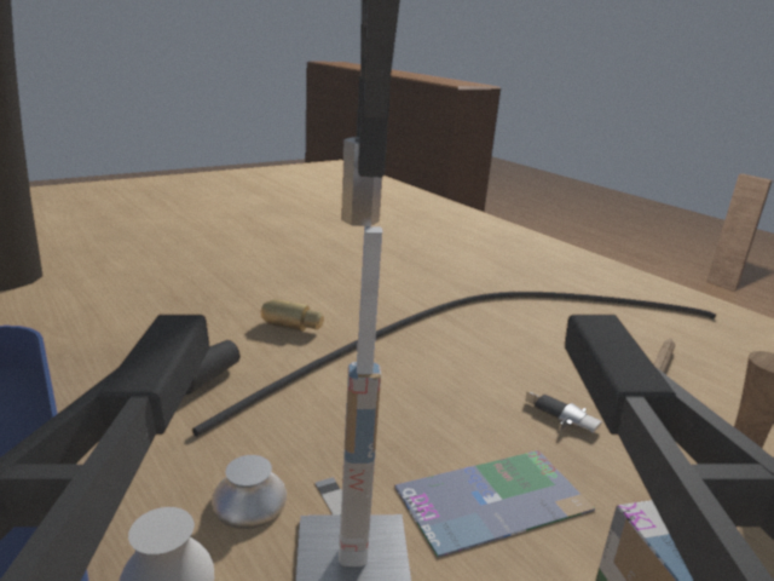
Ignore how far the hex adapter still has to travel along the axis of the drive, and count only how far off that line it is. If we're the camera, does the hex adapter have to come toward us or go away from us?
toward us
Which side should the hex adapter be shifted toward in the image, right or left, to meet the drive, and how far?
Right, 5 mm
